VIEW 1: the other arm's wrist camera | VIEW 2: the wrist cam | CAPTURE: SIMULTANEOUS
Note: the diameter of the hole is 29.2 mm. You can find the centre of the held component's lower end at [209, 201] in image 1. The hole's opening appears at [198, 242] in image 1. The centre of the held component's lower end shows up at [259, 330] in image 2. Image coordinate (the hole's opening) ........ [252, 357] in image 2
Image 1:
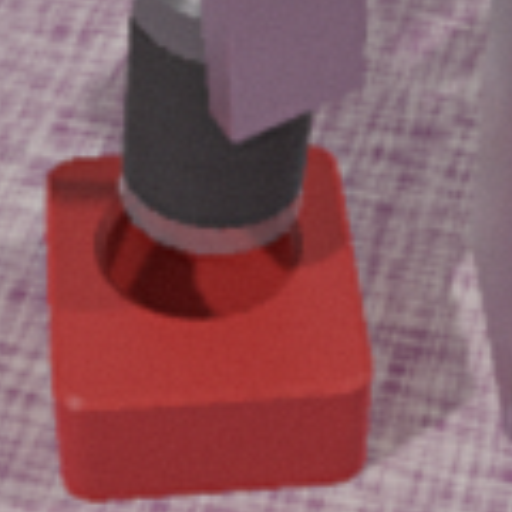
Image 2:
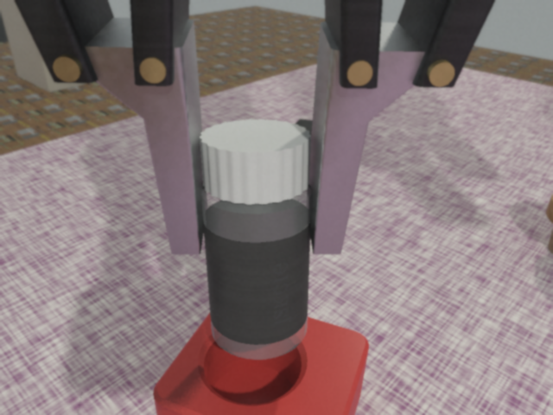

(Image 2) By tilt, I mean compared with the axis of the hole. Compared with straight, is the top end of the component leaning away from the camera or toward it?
Away
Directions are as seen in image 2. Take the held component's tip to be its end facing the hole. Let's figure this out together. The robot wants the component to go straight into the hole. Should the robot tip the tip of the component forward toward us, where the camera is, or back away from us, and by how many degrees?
Back away from us, 6 degrees.
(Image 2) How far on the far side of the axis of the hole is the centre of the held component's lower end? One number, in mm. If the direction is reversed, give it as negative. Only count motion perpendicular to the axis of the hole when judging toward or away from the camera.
1
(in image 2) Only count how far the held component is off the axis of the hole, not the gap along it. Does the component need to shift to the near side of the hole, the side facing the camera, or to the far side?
near
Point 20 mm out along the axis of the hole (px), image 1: [197, 151]
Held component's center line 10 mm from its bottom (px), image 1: [214, 151]
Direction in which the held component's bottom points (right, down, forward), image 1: [-0.10, 0.72, 0.68]
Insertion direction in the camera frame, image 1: [-0.02, 0.68, 0.73]
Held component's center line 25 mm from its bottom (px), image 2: [258, 256]
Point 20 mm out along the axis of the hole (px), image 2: [252, 308]
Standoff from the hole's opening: 10 mm
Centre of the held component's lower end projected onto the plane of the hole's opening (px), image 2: [259, 355]
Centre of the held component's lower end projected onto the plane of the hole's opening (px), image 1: [210, 247]
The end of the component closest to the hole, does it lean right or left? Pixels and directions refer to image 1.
It leans left.
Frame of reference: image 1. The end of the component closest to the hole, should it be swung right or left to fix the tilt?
It should be swung right.
